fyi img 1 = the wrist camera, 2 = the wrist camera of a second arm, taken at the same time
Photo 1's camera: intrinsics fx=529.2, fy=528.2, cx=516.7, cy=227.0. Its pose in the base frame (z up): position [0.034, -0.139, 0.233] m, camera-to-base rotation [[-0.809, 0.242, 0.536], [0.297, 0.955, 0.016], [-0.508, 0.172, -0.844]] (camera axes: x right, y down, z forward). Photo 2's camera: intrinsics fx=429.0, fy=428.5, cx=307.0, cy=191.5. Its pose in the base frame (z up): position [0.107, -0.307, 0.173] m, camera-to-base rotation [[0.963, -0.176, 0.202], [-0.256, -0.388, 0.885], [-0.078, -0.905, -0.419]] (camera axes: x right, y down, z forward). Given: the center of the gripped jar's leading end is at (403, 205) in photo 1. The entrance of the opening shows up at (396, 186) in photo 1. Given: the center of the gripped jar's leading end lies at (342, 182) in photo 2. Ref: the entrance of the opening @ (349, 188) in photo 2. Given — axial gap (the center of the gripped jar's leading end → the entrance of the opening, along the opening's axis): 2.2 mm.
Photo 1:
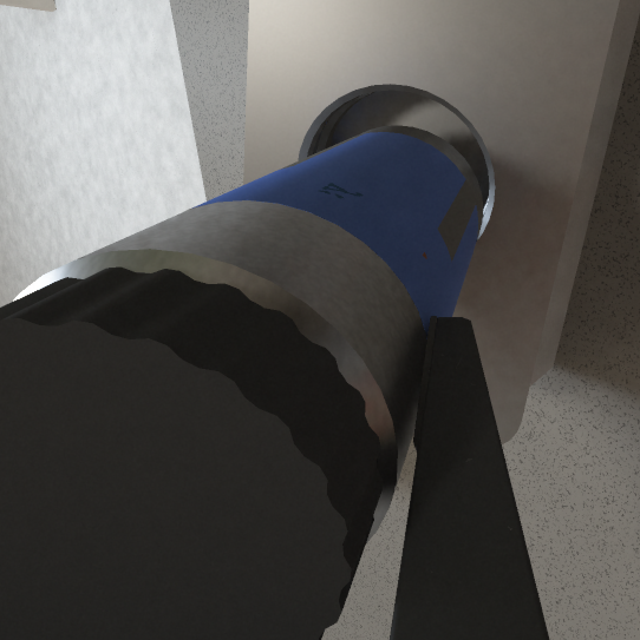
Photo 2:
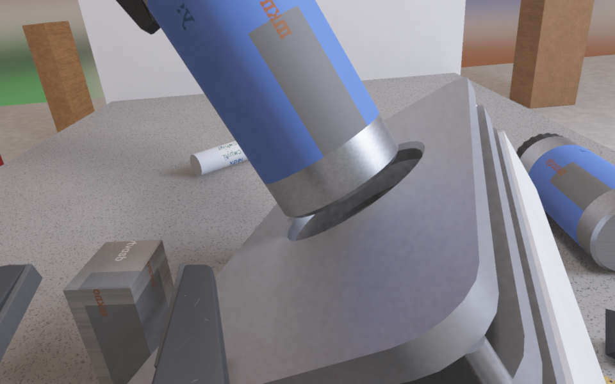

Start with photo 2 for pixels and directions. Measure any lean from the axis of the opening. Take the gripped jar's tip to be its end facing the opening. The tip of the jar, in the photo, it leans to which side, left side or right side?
left
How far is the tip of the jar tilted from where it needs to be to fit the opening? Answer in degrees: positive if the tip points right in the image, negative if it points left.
-2.0°
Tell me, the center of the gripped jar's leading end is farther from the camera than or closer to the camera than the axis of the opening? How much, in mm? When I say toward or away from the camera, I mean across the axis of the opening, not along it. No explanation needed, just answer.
farther, 6.6 mm
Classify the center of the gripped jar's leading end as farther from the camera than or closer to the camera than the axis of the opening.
farther
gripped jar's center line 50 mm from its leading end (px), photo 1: (354, 260)
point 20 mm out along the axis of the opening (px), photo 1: (381, 201)
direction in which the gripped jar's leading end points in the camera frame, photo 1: [0.04, -0.31, 0.95]
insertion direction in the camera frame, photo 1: [0.00, -0.31, 0.95]
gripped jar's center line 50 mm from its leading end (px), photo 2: (275, 74)
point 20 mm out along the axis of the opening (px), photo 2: (321, 146)
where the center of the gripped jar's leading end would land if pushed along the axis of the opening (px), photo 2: (344, 186)
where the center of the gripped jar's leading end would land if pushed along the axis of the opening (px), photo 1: (405, 203)
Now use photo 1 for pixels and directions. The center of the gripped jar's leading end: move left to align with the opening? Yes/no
yes
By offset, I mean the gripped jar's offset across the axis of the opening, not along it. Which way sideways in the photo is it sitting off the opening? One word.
right
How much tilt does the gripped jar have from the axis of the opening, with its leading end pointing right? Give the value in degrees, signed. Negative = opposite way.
+2.1
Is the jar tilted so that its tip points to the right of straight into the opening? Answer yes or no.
yes
